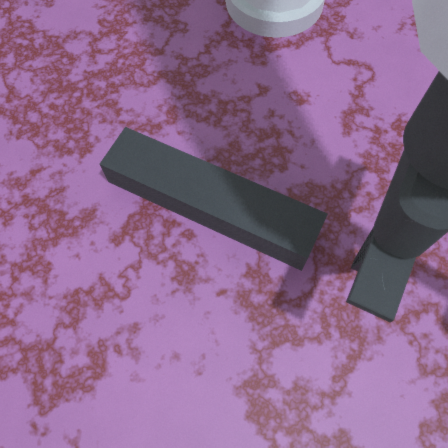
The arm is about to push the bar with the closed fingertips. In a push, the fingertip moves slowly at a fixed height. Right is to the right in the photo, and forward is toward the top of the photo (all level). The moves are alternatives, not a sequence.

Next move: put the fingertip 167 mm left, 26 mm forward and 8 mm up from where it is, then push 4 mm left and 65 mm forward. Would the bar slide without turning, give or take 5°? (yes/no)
no

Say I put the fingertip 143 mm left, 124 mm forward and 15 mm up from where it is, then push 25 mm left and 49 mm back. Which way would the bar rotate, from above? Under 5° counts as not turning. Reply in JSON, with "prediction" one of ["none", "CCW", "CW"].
{"prediction": "CCW"}

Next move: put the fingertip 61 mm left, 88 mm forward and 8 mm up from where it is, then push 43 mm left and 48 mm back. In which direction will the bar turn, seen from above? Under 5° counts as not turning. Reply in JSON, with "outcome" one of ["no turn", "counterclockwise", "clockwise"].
{"outcome": "clockwise"}
